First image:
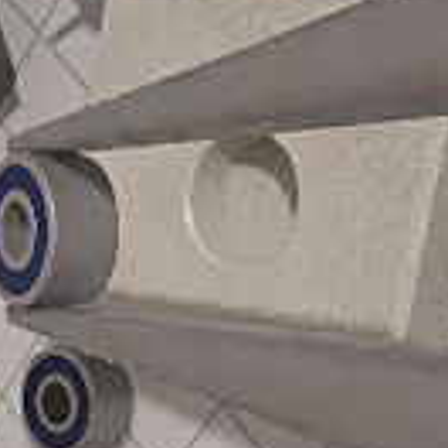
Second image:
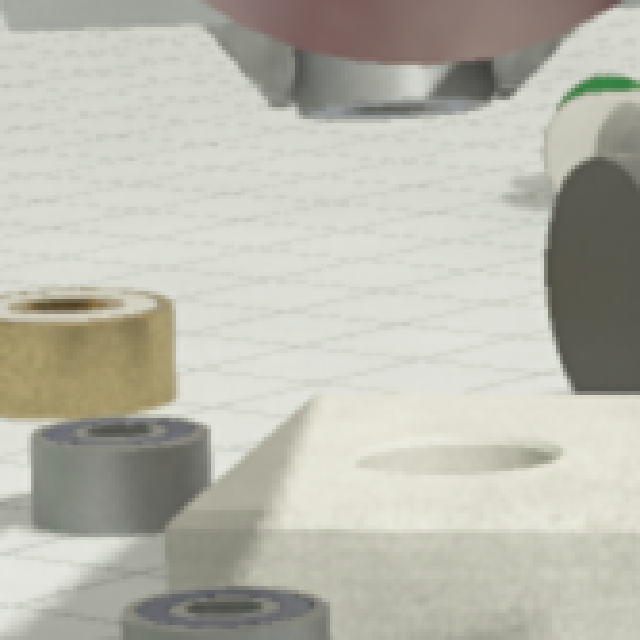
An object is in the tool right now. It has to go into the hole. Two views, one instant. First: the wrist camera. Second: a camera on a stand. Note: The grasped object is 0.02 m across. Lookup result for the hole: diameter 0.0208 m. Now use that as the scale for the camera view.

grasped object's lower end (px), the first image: [78, 229]
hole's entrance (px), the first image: [238, 197]
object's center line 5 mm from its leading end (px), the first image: [46, 229]
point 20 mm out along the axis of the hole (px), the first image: [150, 193]
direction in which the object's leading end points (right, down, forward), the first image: [0.87, -0.01, 0.50]
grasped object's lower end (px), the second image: [394, 109]
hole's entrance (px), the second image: [455, 454]
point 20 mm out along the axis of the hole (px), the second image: [450, 261]
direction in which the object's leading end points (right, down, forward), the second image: [0.06, 0.99, -0.15]
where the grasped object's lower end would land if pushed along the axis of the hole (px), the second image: [403, 459]
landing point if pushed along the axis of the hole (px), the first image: [247, 233]

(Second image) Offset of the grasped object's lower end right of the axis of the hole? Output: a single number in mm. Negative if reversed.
-5

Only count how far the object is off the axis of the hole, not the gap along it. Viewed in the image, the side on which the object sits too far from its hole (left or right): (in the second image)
Left

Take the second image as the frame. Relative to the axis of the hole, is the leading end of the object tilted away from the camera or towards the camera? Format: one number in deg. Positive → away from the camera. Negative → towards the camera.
-13

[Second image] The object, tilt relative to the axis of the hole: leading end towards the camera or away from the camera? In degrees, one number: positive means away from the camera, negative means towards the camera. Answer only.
-13

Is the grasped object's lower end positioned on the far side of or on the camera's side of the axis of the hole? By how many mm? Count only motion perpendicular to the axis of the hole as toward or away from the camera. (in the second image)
2 mm to the camera's side

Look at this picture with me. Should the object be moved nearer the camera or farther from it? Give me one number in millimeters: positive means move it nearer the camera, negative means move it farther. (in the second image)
-2 mm
